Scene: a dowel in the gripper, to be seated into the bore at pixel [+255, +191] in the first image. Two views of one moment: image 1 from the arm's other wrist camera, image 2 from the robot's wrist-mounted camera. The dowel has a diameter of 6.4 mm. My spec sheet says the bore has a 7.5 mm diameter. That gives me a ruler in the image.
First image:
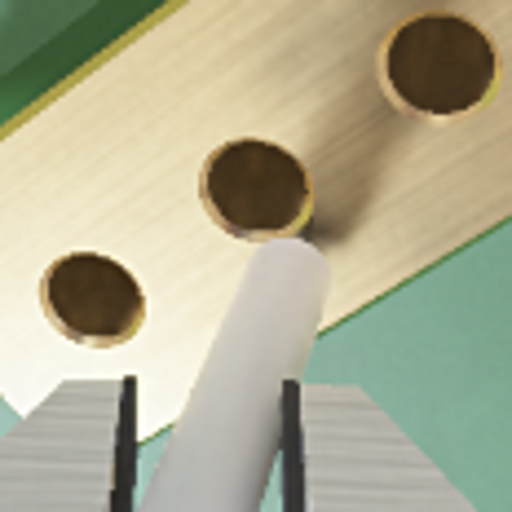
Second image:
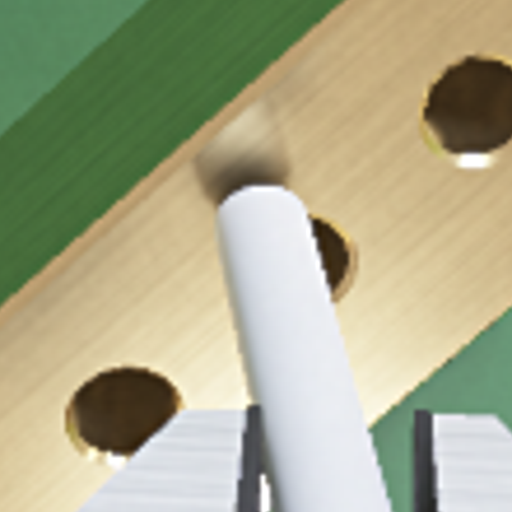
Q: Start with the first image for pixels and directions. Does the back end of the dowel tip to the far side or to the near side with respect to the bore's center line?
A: Near side
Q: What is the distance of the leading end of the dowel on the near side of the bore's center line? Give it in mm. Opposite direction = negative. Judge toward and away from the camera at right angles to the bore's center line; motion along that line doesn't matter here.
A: -4.1
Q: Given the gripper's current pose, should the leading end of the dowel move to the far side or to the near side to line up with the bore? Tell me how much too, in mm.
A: 4.1 mm to the near side
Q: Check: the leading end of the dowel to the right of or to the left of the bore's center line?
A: Right
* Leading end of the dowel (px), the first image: (289, 276)
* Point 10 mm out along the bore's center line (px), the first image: (226, 257)
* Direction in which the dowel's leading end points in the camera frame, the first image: [0.20, -0.35, 0.91]
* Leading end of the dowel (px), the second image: (259, 222)
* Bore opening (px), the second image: (298, 267)
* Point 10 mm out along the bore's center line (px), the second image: (325, 343)
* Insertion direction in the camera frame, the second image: [-0.19, -0.46, 0.87]
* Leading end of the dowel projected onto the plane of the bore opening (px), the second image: (253, 205)
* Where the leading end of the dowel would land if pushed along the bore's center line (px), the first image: (295, 259)
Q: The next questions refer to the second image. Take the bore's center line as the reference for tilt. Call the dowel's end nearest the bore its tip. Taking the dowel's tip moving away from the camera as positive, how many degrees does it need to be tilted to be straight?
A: 5°
